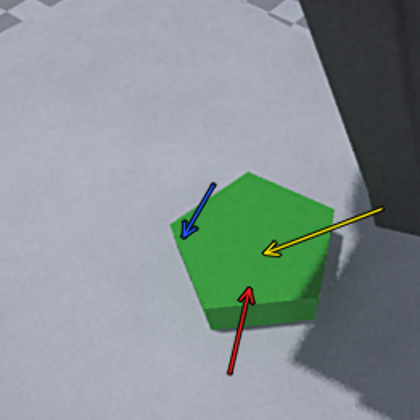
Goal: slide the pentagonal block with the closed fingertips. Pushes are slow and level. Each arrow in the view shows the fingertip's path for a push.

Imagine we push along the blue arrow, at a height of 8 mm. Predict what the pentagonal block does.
It slides, and turns counterclockwise by about 20° (seen from above).
